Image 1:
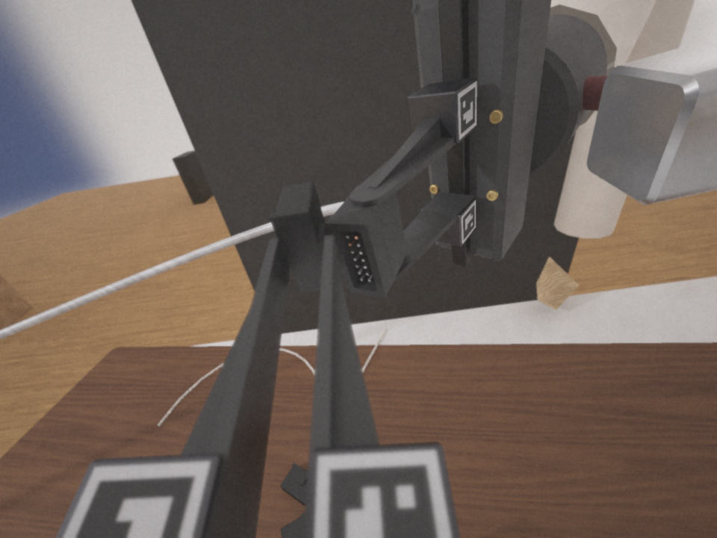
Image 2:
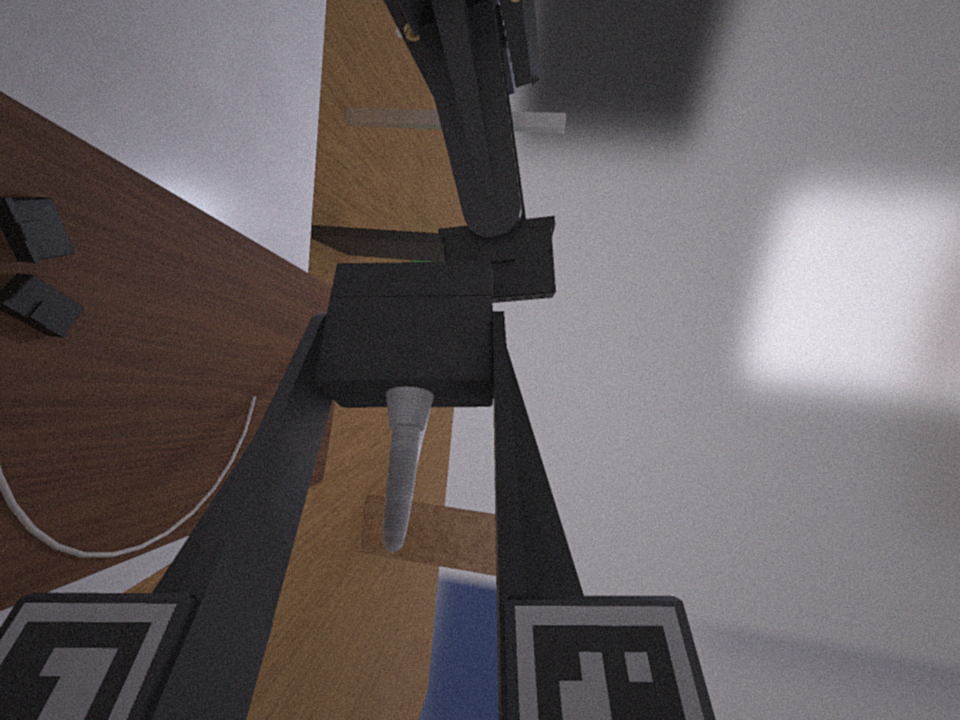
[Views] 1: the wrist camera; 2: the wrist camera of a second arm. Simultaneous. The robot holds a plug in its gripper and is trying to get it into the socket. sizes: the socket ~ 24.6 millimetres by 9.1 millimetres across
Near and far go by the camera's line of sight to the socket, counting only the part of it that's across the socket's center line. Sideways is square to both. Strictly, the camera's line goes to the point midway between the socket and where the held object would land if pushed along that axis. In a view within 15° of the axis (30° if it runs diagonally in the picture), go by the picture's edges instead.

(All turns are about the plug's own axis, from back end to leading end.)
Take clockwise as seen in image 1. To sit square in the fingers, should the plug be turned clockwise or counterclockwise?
clockwise
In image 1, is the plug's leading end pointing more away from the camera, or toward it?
away
